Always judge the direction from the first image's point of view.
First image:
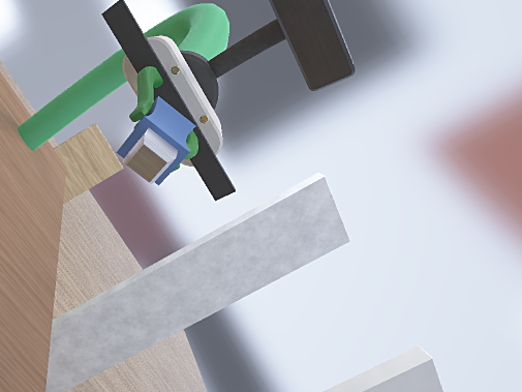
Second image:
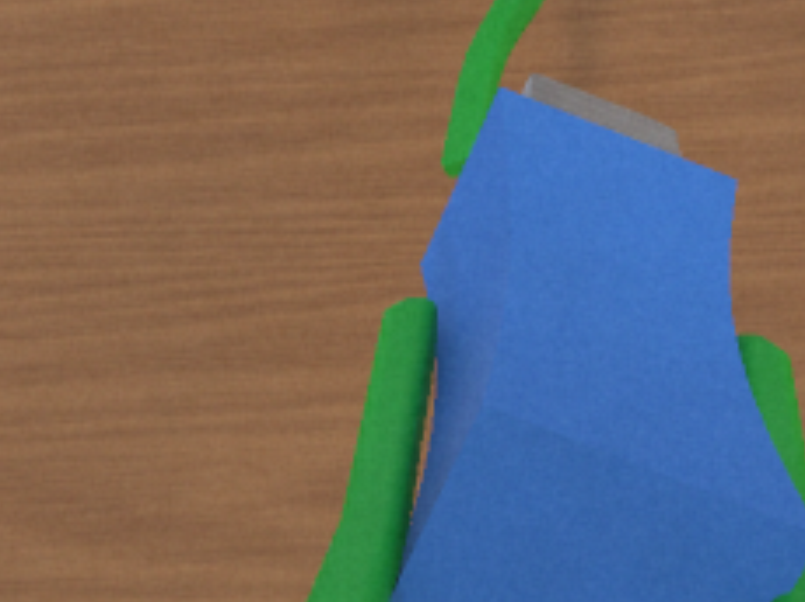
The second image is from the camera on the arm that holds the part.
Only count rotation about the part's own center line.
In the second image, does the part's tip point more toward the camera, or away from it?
away
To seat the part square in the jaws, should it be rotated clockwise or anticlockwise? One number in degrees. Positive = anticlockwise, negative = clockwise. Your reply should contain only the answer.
-20
